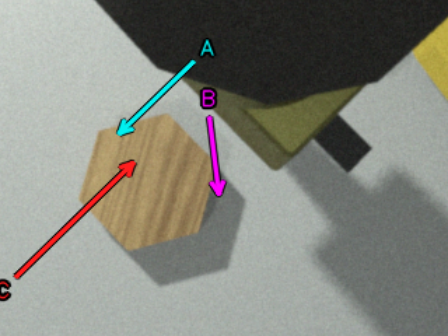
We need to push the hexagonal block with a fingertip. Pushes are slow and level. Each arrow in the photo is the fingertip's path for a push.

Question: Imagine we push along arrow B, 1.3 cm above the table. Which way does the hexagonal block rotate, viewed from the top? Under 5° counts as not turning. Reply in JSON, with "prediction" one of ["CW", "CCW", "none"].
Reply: {"prediction": "CW"}
